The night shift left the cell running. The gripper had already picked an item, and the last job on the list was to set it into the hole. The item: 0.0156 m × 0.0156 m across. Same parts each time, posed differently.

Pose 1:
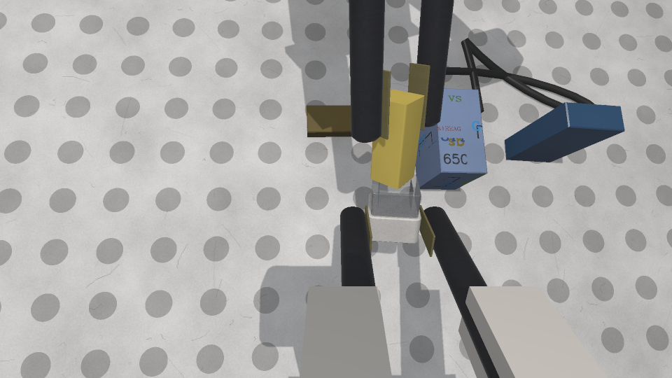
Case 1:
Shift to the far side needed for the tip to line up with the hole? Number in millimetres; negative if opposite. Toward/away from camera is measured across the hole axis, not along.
+1

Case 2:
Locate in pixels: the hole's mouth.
[395, 183]

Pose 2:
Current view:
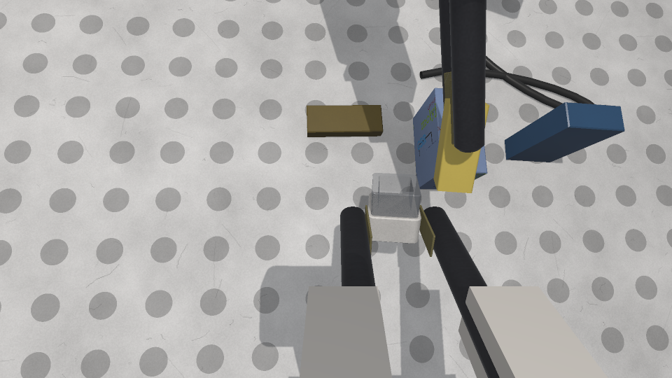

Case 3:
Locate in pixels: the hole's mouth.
[395, 183]

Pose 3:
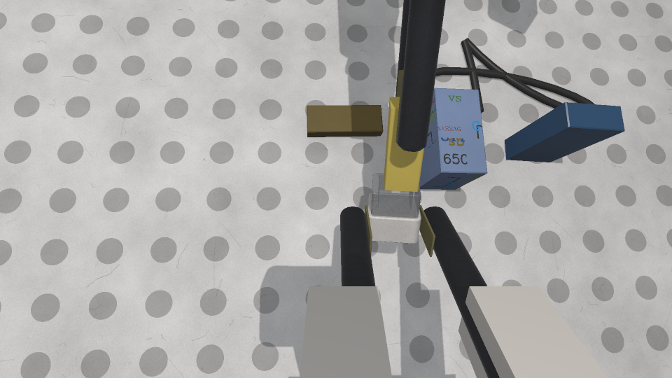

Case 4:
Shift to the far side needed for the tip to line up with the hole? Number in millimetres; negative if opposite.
+1

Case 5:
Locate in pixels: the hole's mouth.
[395, 183]

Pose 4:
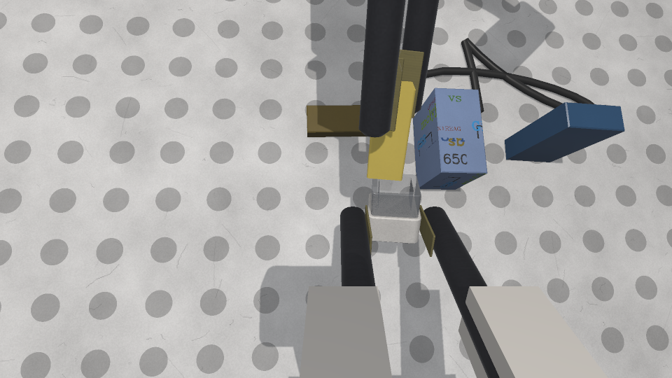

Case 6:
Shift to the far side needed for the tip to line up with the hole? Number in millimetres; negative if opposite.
+6

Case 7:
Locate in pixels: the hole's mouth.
[395, 183]
